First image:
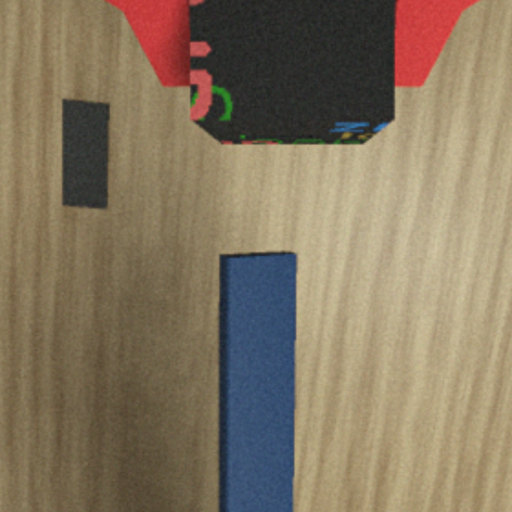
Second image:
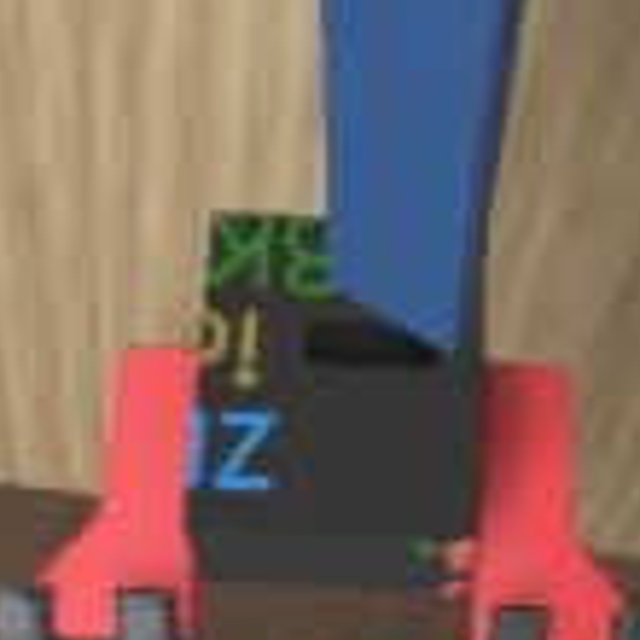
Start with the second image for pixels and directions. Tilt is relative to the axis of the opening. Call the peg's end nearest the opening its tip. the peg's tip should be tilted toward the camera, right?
no
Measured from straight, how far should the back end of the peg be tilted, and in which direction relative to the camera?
2°, toward the camera
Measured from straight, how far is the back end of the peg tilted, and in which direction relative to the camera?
2°, away from the camera
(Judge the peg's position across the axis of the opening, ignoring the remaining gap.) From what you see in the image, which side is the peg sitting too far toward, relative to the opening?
The right
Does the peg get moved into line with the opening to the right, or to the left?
left
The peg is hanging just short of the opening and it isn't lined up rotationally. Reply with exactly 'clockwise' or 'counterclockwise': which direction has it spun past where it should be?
clockwise
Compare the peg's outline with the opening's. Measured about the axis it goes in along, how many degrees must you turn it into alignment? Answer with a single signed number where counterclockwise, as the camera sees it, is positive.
+30 degrees
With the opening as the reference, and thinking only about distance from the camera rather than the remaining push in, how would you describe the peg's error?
Closer to the camera than the target
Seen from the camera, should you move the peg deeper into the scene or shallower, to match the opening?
Deeper
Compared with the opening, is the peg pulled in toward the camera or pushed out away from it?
Pulled in
